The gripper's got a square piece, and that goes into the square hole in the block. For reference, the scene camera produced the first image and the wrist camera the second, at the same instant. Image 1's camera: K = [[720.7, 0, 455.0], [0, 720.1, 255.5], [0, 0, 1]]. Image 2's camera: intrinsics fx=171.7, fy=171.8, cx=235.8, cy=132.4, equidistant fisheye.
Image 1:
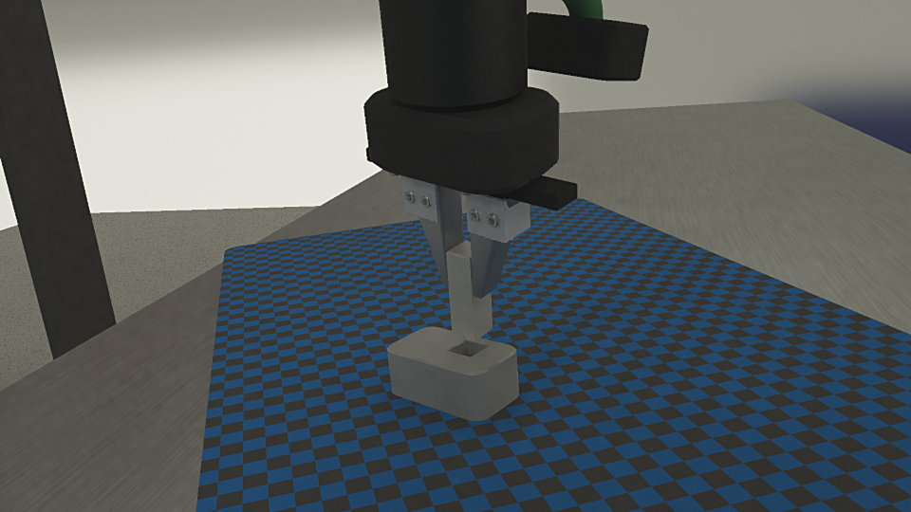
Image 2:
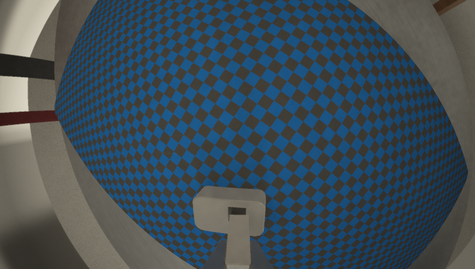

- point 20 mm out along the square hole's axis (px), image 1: (464, 303)
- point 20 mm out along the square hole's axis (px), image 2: (231, 232)
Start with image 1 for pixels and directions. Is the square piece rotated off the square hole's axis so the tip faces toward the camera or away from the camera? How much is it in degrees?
11° away
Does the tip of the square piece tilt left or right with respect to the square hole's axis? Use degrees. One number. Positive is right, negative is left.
-1
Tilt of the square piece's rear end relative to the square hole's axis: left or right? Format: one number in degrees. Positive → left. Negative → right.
-1
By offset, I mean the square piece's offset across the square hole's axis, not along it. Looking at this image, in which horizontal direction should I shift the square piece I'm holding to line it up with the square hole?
To the left.
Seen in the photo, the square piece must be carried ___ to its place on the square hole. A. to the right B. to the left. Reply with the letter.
B
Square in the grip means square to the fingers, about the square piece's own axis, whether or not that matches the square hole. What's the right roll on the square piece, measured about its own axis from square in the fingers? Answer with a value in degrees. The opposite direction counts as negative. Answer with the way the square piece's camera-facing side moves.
0
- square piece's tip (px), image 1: (472, 331)
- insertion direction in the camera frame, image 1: [0.08, 0.95, 0.29]
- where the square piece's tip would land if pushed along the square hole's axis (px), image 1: (473, 348)
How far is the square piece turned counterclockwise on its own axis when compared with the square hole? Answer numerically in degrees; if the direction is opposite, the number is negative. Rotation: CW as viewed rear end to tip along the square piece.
-1
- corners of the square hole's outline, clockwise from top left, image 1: (447, 350), (465, 339), (488, 345), (470, 356)
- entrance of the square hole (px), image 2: (236, 215)
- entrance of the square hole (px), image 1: (468, 348)
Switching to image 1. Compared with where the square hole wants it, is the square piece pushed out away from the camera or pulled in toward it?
Pulled in
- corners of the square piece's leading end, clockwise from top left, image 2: (230, 214), (247, 215), (246, 226), (230, 226)
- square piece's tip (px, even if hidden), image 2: (238, 220)
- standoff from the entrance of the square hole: 0.0077 m
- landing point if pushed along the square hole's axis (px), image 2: (240, 214)
